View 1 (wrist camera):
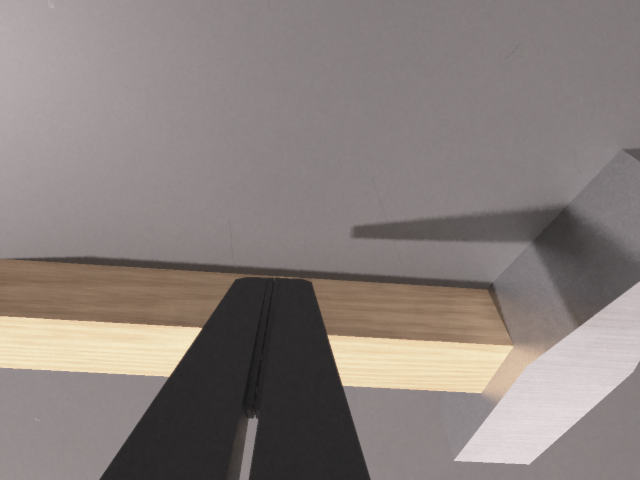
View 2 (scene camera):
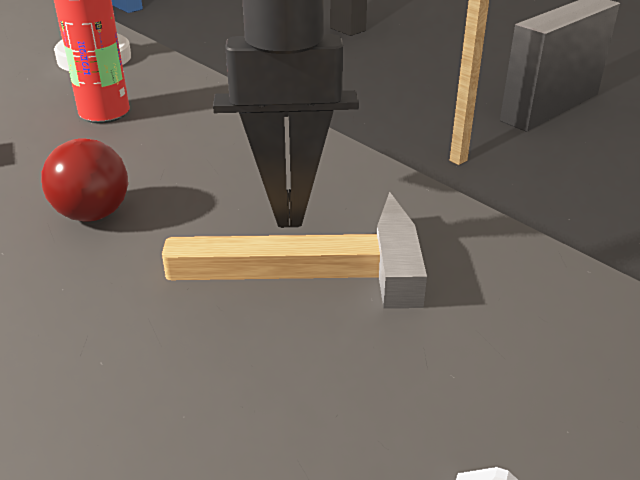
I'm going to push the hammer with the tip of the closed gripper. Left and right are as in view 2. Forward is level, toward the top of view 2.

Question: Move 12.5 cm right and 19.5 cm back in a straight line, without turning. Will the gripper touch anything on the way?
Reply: Yes
